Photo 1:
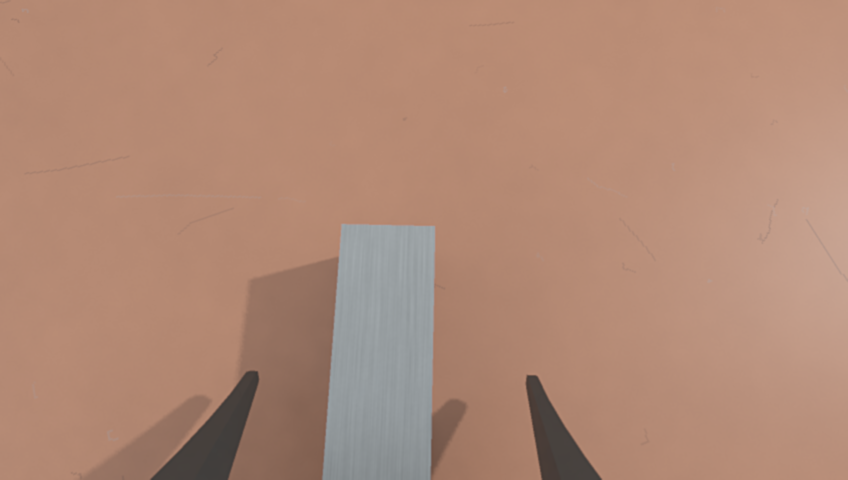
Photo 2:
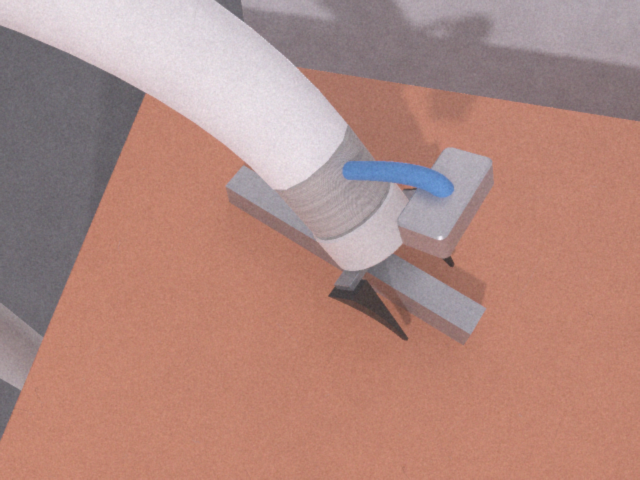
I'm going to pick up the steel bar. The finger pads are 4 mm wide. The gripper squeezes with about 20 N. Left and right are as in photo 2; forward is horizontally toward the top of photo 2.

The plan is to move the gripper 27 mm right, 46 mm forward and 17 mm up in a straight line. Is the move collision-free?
No.
